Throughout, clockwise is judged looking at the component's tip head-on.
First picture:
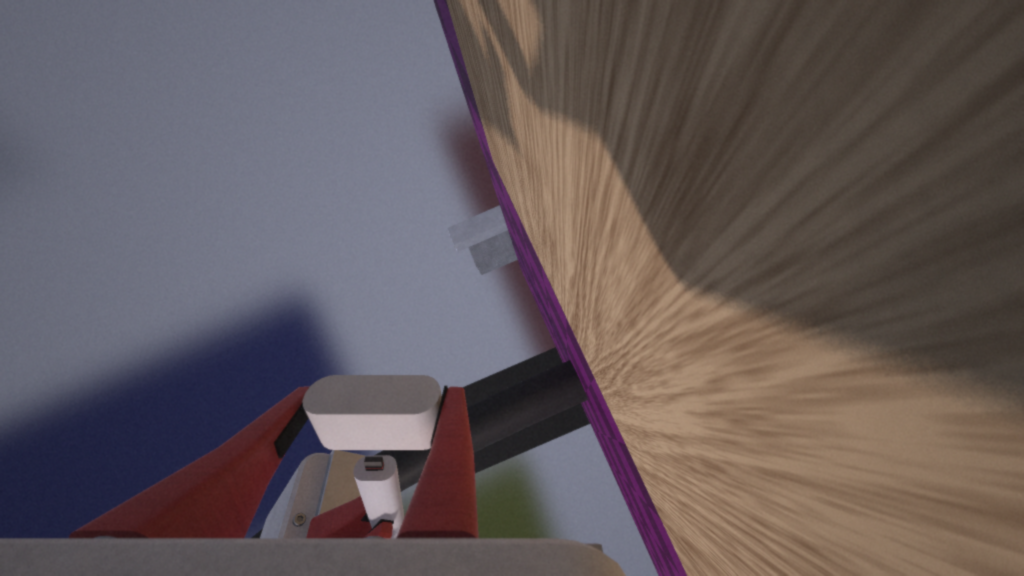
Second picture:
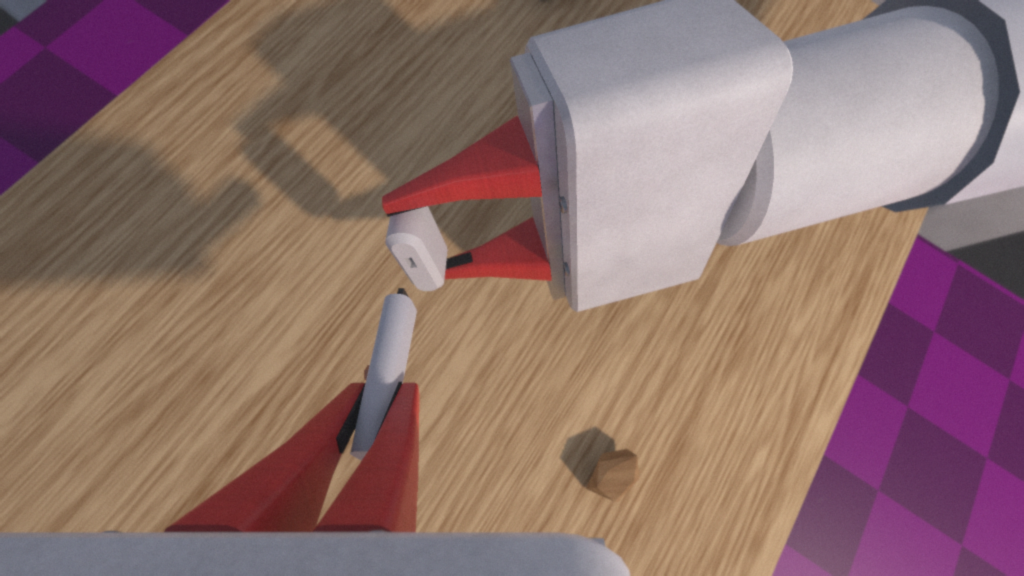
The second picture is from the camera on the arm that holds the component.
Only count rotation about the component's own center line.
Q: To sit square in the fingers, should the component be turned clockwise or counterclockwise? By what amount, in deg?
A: Counterclockwise, 5 deg
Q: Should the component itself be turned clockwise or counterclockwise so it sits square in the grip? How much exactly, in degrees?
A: Counterclockwise, 5 deg
